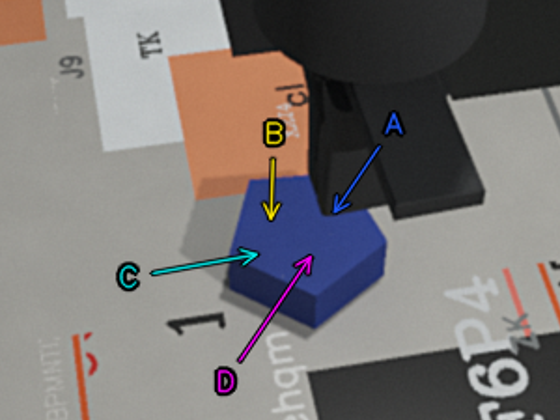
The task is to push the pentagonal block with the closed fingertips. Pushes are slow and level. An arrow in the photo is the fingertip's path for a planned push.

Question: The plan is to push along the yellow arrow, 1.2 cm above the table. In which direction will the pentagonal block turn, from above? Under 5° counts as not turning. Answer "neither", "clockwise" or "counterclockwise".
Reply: counterclockwise
